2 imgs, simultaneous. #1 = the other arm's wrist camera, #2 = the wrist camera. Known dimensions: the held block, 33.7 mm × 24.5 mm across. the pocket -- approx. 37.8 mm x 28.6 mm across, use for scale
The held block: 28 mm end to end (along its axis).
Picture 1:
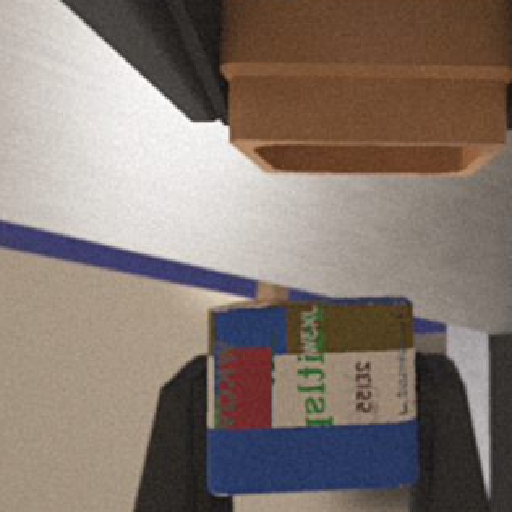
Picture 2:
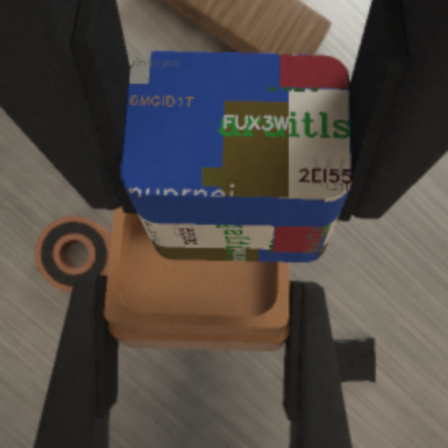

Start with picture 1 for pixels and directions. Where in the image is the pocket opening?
[369, 161]

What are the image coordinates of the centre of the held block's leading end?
[316, 301]

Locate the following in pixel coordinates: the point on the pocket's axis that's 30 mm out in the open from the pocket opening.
[368, 328]

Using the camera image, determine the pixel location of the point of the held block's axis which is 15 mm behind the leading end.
[317, 386]

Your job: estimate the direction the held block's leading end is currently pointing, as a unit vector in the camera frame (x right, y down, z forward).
[-0.03, -0.99, 0.10]

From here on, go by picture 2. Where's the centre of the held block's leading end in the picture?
[241, 203]

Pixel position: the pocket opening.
[199, 257]

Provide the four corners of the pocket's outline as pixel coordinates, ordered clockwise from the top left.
[125, 199], [278, 205], [277, 316], [115, 312]

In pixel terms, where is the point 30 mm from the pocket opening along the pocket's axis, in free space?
[191, 201]

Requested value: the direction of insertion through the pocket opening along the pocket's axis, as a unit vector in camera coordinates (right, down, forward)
[-0.05, 0.26, 0.96]

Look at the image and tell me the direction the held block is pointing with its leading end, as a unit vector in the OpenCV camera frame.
[-0.01, 0.24, 0.97]

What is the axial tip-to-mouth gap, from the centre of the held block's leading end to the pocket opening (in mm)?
25.4

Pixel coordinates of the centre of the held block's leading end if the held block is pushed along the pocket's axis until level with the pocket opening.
[239, 249]

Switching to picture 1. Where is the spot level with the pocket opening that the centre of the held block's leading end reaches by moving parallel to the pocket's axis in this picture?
[318, 163]

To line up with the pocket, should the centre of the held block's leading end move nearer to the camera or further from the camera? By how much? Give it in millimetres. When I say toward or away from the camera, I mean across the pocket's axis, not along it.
2.8 mm nearer

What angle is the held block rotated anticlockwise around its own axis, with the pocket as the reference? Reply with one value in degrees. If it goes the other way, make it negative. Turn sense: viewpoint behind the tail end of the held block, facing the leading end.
0

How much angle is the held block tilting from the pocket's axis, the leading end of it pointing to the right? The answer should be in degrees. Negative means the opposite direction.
-2

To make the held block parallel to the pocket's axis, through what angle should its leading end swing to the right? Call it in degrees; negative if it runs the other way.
+2

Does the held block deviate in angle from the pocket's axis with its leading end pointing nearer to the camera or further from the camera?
further

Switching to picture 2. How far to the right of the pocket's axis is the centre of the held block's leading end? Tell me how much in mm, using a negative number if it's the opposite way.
+9.6

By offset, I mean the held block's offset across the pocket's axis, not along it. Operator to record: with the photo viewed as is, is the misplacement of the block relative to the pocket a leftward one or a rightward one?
Rightward
